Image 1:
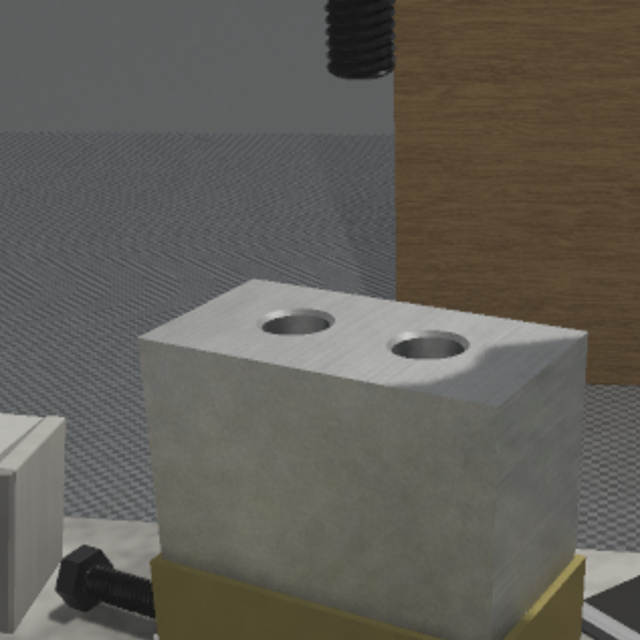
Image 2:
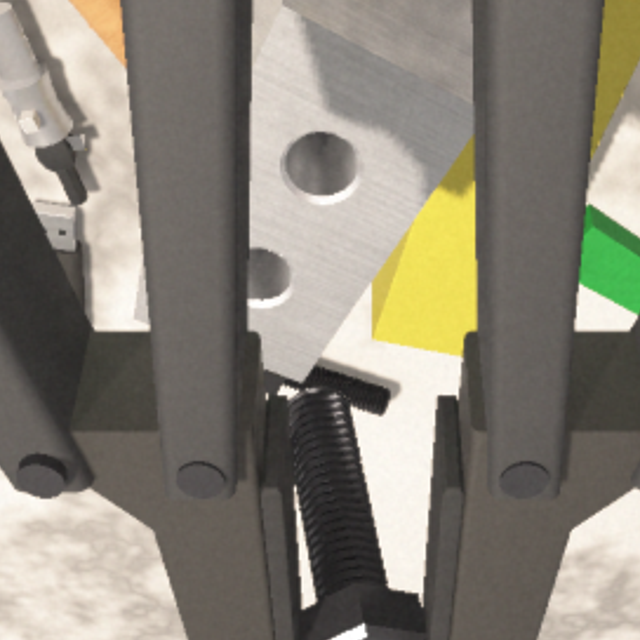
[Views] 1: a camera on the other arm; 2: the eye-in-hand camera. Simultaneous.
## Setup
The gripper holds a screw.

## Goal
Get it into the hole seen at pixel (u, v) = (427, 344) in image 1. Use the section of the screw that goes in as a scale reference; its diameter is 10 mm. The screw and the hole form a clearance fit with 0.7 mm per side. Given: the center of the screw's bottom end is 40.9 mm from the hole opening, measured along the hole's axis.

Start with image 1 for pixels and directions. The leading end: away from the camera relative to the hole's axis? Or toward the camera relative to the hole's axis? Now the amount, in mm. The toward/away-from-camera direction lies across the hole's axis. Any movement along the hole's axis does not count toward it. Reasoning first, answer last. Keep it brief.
Image 1: leading end at [361, 69], hole at [427, 344]
Image 2: leading end at [316, 409], hole at [321, 168]
Let g be the gap along the axis, d the offset away from image 1's camera, and s the offset to the right in image 1
s ≈ -9.4 mm
In image 1 it looks 38.4 mm out along the axis: 0.94 g + 0.35 d + 0.01 s = 38.4
In image 2 it looks 0.2 mm across the axis (right is positive): -1.0 d - 0.06 s = 0.2
Solving: g = 40.8 mm, d = 0.4 mm
Final answer: away, 0.4 mm
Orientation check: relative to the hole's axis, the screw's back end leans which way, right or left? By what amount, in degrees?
0°
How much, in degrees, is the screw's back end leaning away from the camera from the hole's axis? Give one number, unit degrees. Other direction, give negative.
-10
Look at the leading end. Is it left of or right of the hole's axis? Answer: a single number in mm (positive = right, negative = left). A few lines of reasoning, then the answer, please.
Leading end at [361, 69], hole at [427, 344]
Gap along the axis ≈ 40.9 mm
Pushed straight in, it lands at [367, 344]
Its miss has a component of 60.5 px left
Scale that way ≈ 6.44 px/mm
Offset = 60.5 / 6.44 = 9.4 mm
Final answer: -9.4
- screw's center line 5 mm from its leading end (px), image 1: [360, 32]
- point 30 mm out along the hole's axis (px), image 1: [428, 147]
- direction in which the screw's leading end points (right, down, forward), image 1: [0.04, 0.78, 0.62]
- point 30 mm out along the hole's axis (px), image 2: [317, 305]
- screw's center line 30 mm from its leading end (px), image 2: [349, 578]
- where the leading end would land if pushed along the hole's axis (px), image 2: [321, 219]
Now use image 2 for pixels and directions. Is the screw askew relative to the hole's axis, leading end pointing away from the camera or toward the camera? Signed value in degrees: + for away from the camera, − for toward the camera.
1
